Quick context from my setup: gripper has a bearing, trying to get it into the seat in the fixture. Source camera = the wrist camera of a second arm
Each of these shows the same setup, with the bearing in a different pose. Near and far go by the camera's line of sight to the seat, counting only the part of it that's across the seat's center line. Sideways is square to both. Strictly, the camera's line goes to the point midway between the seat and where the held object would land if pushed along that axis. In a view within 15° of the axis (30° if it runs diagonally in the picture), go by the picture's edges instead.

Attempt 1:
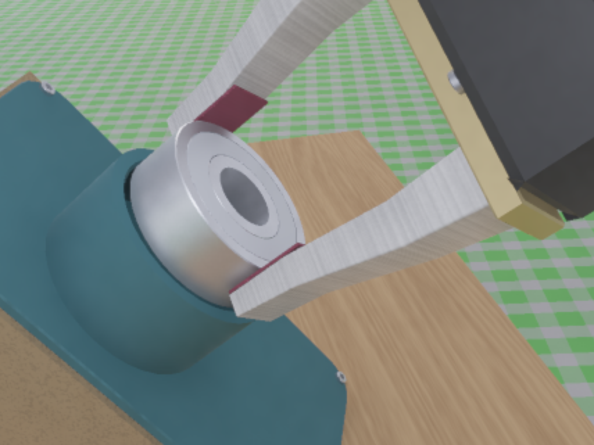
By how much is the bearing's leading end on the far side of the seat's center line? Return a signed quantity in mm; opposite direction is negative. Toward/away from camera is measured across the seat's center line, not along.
0.0
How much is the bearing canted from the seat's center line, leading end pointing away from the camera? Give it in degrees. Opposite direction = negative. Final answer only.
+3
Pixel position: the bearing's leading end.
(200,231)
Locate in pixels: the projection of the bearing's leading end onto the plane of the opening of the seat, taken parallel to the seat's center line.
(196,234)

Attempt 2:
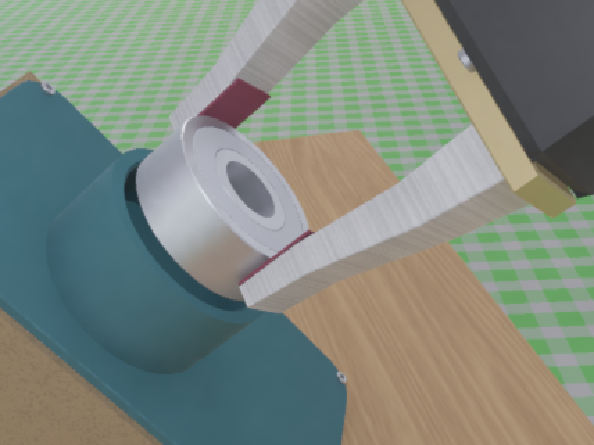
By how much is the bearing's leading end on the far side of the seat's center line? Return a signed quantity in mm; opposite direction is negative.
0.0
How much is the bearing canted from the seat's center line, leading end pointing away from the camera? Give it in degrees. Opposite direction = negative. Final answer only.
0
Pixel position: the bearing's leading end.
(205,226)
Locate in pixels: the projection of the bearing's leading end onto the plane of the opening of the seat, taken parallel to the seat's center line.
(196,234)

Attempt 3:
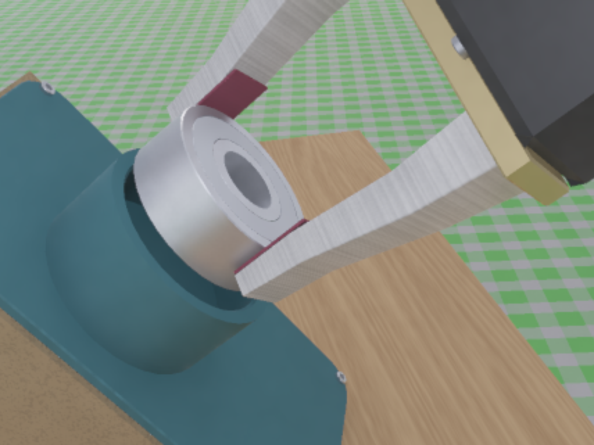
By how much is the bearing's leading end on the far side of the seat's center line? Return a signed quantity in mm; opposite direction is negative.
+1.7
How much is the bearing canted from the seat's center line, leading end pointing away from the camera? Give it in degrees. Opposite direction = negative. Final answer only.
-1
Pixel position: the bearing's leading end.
(201,216)
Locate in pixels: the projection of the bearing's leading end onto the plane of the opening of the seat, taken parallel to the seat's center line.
(192,224)

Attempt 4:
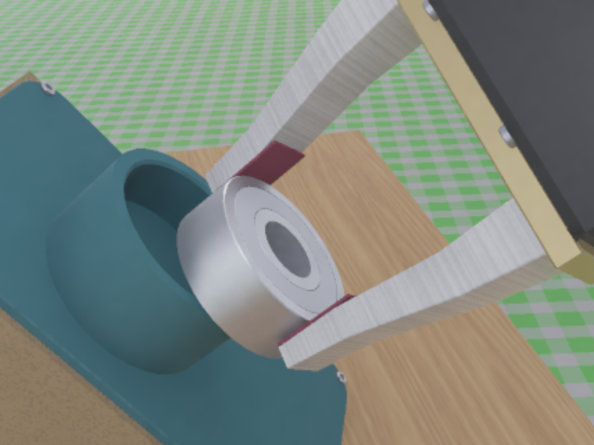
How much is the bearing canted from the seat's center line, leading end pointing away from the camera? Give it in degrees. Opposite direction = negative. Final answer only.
0
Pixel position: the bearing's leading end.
(241,283)
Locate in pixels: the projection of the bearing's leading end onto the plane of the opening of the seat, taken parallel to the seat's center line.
(238,286)

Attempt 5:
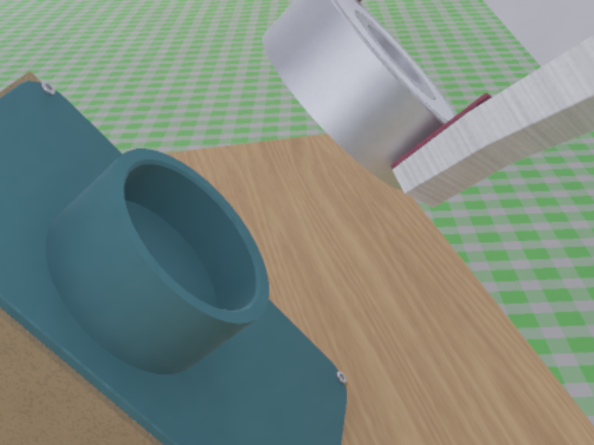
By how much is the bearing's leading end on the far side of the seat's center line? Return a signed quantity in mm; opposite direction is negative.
-12.2
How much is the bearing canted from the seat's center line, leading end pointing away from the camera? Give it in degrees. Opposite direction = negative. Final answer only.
-4
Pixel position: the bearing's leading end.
(339,111)
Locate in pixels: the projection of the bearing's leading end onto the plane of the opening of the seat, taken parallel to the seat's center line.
(175,247)
